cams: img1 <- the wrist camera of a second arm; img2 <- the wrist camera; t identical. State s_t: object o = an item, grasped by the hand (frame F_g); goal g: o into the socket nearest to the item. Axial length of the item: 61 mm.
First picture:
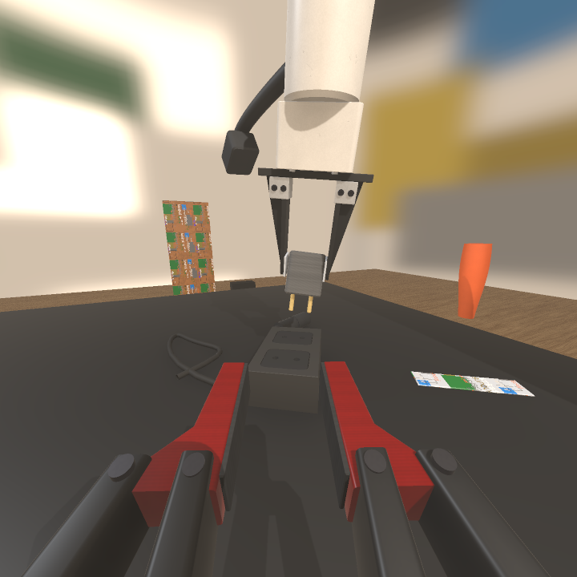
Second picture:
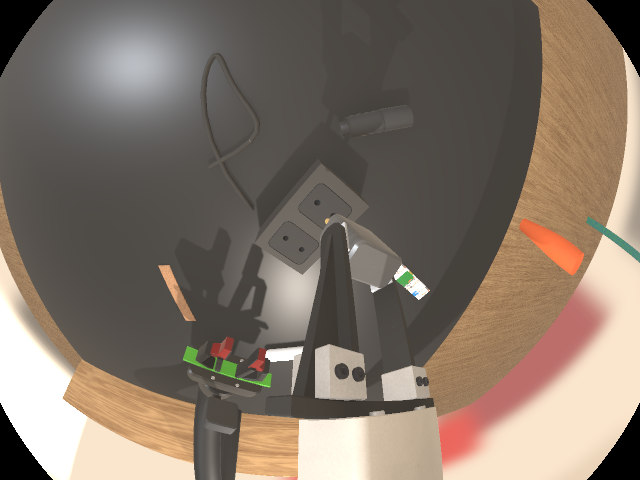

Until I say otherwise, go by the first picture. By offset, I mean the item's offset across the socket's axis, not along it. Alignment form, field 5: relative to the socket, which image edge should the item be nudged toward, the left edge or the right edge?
Left edge
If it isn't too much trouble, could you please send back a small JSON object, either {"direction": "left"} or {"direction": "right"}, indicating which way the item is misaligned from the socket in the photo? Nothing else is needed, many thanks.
{"direction": "right"}
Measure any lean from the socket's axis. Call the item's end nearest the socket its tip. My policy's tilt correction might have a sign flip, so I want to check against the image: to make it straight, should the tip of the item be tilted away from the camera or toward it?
The tip should be tilted away from the camera.
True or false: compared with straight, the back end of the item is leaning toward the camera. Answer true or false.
false
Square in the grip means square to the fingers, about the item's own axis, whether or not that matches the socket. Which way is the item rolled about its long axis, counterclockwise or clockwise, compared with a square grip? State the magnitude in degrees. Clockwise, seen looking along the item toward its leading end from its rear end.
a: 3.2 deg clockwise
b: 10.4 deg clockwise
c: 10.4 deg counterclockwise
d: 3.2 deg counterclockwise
c
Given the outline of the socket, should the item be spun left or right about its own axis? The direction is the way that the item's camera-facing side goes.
left
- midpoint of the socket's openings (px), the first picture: x=293, y=337
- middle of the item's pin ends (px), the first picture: x=299, y=311
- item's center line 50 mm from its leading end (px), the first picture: x=306, y=263
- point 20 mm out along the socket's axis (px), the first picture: x=293, y=319
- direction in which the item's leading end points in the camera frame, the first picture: [-0.12, 0.99, 0.09]
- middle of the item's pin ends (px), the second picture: x=337, y=225
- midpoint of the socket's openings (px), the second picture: x=325, y=209
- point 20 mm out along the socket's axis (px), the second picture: x=328, y=217
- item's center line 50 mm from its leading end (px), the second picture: x=365, y=257
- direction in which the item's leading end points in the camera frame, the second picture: [-0.26, -0.42, 0.87]
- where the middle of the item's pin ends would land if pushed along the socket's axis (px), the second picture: x=332, y=212
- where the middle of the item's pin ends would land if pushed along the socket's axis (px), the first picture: x=299, y=337
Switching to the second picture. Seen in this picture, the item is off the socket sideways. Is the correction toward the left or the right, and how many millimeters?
Toward the left, 5.0 mm
